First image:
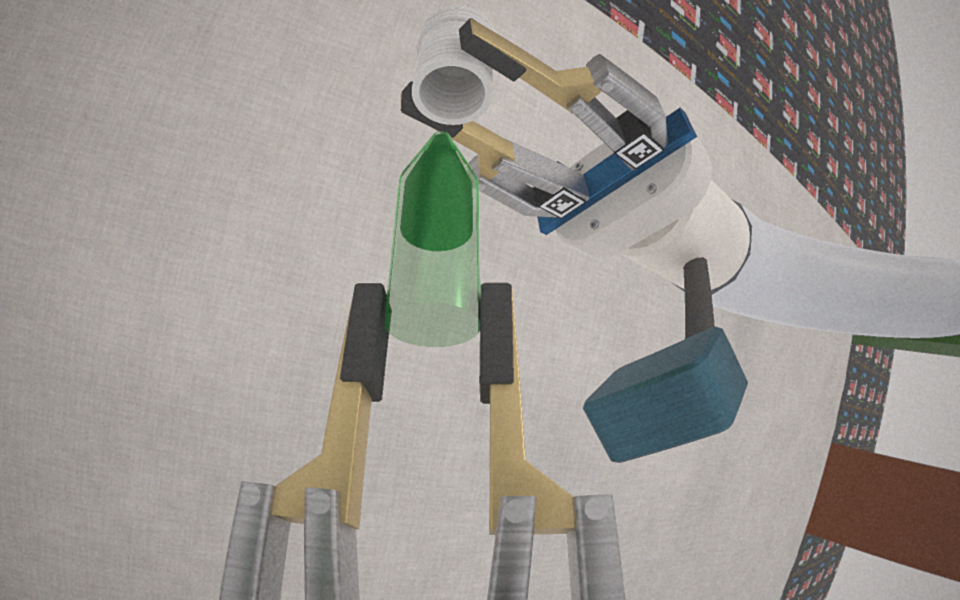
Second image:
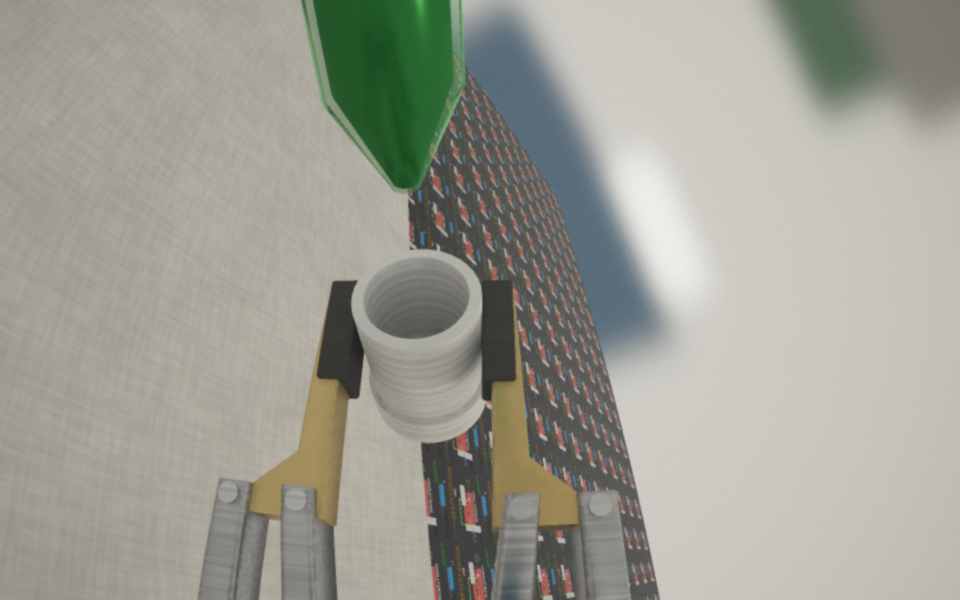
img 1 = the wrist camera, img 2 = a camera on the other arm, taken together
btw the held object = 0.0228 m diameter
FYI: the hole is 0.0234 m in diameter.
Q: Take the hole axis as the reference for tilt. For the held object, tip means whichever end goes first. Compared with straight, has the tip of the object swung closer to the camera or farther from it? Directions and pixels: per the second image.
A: farther
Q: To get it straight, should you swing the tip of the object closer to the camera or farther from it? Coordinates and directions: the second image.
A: closer
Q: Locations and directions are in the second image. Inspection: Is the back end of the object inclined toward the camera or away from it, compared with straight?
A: The back end is inclined 2.4° toward the camera.
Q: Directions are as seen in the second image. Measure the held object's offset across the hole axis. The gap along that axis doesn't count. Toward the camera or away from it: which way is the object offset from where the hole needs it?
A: Away
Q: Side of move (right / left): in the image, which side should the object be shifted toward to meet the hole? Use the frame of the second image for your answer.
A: Left
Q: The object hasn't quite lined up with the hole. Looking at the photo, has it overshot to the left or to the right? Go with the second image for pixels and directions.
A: It has overshot to the right.
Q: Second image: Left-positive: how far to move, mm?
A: 0.9 mm
